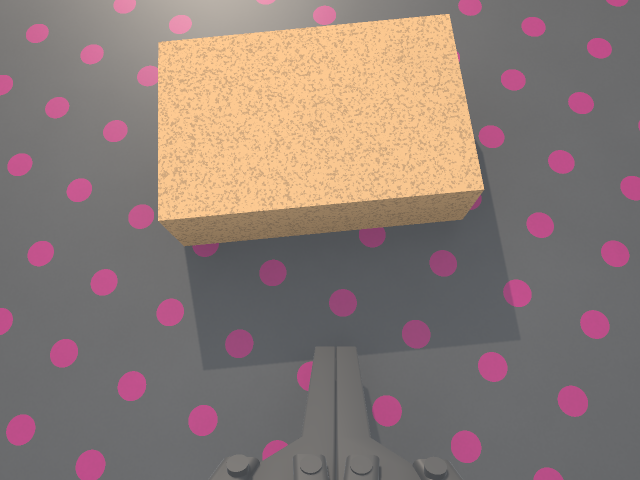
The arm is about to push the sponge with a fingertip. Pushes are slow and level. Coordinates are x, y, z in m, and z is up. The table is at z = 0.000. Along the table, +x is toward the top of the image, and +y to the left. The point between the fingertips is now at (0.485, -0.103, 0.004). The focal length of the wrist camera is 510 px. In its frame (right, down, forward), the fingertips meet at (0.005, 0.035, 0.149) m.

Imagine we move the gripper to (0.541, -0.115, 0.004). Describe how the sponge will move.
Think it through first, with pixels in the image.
The push goes from (335, 361) to (371, 184).
In the image, it goes mostly up.
The center of mass is at (313, 132). Projected to the push's height, it's at (314, 145).
The push's line passes right of the center of mass.
Pushing up, right of the center of mass, turns it counterclockwise.
Answer: It slides, and turns counterclockwise by about 15° (seen from above).
